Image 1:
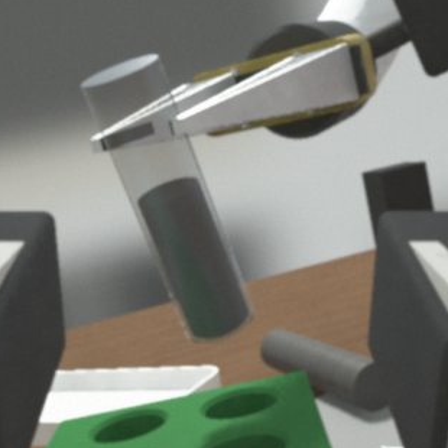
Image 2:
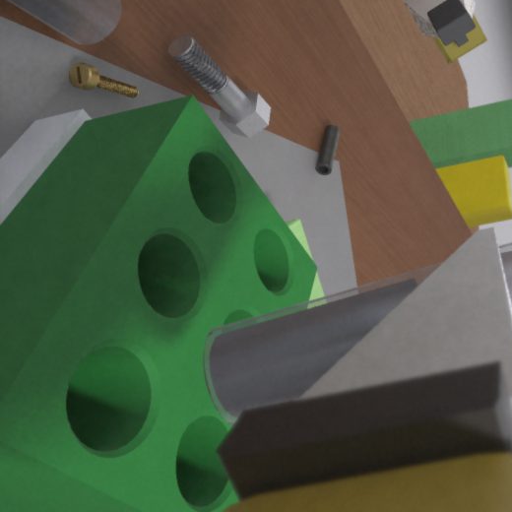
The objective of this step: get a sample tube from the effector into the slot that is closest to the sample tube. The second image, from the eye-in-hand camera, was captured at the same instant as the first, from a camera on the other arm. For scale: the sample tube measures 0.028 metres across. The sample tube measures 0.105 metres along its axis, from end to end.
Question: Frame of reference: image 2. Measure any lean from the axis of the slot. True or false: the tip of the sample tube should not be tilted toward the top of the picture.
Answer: False
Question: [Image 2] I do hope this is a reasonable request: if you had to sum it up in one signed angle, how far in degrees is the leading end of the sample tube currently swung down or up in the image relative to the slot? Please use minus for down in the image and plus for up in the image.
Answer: -8°
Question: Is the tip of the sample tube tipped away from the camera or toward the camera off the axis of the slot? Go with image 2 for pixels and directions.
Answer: Toward
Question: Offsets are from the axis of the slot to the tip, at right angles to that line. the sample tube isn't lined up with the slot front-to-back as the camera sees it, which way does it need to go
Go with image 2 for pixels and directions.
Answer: forward, toward the camera
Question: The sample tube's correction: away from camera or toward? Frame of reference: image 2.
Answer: Toward the camera.
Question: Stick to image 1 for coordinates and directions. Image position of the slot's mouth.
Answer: (239, 402)
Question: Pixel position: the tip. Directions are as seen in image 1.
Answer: (221, 324)
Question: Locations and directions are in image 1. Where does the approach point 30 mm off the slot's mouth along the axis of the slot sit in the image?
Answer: (224, 330)
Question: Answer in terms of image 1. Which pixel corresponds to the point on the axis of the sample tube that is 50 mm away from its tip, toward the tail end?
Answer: (175, 211)
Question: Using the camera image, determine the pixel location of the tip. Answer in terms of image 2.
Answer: (223, 377)
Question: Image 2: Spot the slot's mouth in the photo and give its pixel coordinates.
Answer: (117, 396)
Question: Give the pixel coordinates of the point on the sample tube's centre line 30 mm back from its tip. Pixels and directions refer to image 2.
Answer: (330, 345)
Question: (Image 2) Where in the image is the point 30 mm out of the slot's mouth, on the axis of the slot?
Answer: (212, 381)
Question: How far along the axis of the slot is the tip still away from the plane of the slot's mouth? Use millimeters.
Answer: 32.9 mm
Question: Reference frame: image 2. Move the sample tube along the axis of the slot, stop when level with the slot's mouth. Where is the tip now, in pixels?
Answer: (120, 394)
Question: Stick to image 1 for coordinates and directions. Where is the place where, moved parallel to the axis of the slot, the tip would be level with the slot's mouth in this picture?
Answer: (238, 403)
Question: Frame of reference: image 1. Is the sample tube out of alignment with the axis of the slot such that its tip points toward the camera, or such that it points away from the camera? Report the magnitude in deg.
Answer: Away, 15 degrees
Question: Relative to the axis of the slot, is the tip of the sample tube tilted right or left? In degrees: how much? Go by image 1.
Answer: Right, 8 degrees
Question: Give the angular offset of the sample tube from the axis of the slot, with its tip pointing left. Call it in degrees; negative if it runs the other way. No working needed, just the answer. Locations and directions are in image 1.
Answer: -8
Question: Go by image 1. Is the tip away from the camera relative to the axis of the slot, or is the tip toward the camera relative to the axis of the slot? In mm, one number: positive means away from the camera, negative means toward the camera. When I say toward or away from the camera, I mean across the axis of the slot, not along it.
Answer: -1.0
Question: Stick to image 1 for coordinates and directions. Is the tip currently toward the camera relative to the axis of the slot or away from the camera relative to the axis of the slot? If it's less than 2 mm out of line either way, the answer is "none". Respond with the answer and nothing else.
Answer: none
